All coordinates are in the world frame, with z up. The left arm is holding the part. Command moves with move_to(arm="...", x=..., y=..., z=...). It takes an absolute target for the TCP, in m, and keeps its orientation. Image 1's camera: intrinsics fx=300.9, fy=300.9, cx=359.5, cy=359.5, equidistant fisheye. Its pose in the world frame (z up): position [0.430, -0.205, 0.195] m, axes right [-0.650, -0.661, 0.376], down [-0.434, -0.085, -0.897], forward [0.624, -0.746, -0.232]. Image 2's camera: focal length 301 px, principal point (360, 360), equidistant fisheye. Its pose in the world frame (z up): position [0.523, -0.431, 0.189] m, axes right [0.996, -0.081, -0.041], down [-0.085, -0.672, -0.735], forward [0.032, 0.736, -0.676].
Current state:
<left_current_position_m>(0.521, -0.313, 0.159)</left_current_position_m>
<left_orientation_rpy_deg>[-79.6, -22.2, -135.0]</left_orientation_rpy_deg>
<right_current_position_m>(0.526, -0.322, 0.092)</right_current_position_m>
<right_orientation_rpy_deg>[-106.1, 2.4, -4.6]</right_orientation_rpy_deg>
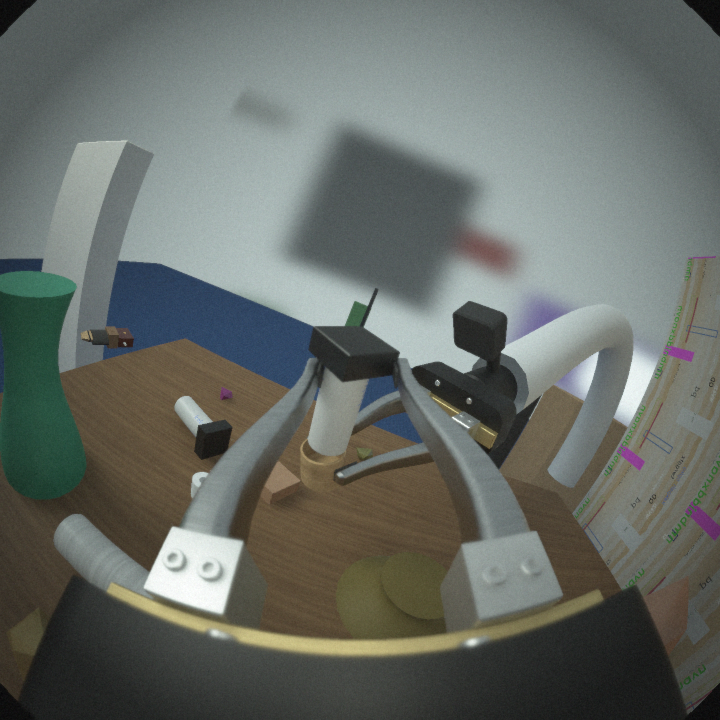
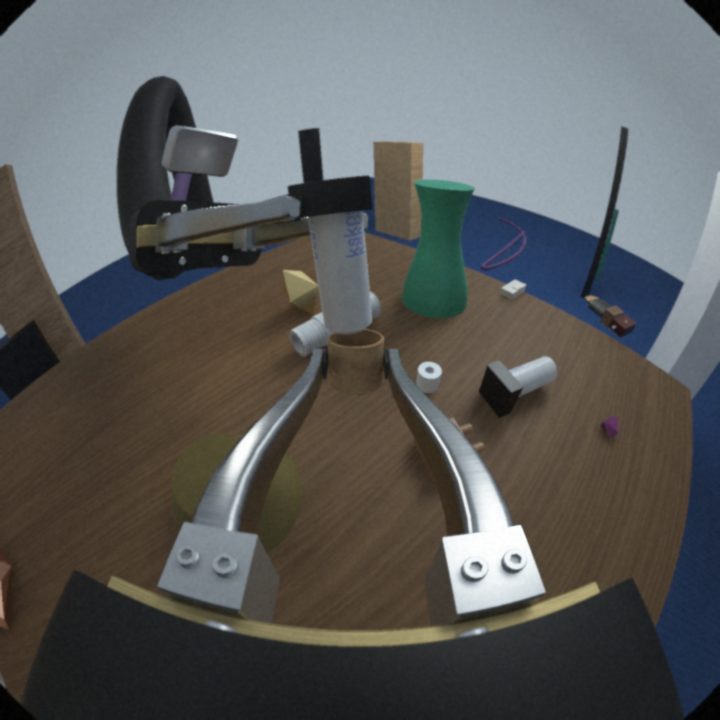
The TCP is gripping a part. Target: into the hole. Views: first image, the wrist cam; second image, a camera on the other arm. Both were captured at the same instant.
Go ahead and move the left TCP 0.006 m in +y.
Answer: move_to(arm="left", x=0.521, y=-0.307, z=0.159)
